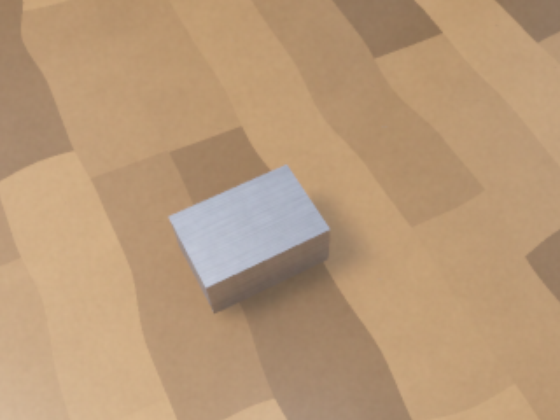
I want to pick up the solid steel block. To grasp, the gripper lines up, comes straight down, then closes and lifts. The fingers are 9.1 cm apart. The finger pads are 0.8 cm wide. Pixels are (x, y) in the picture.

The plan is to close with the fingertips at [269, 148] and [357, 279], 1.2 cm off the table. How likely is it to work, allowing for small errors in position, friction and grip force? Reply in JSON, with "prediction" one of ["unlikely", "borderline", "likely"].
{"prediction": "borderline"}
